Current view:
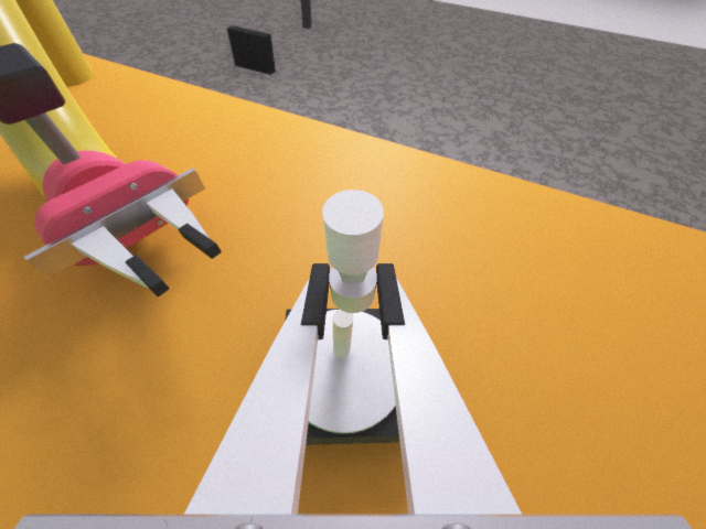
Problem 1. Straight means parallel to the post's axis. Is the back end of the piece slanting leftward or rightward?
It slants leftward.
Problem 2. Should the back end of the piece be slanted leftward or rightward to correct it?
It should be slanted rightward.
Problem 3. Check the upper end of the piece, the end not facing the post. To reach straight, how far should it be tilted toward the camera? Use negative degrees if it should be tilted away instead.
-4°
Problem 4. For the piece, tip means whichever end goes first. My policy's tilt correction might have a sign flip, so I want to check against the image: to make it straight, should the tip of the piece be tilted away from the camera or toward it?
The tip should be tilted toward the camera.
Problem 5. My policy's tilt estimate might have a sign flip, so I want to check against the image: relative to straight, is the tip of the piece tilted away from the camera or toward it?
The tip is tilted away from the camera.
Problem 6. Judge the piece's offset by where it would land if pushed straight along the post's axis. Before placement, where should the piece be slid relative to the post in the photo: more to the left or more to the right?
It should be slid more to the left.
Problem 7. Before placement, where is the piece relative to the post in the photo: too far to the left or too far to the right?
It's too far to the right.
